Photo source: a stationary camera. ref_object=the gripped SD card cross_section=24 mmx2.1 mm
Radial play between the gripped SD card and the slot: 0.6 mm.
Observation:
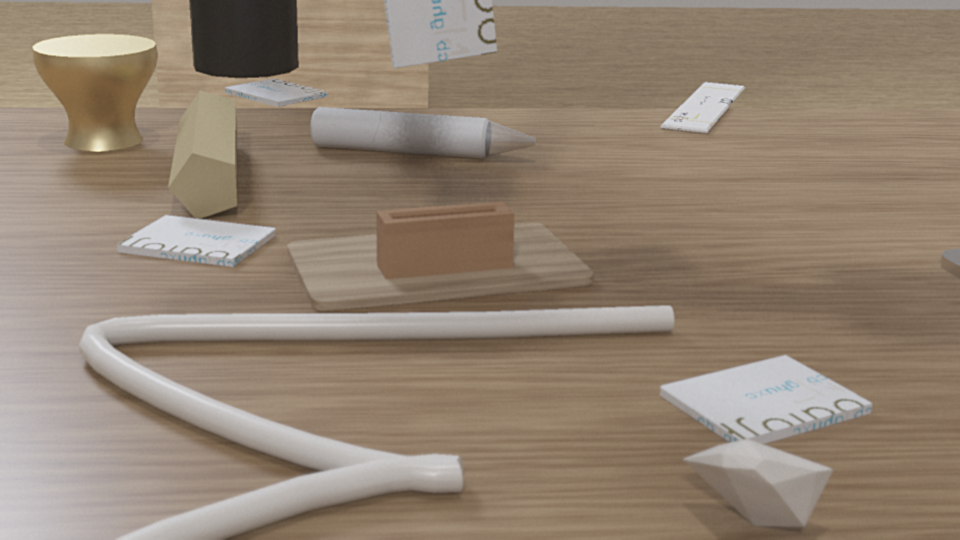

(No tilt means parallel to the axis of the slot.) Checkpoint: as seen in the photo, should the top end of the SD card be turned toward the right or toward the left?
right
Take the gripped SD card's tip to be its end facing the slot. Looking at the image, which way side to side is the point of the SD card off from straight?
Right
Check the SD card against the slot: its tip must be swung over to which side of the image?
Left
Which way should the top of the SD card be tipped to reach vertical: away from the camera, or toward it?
toward
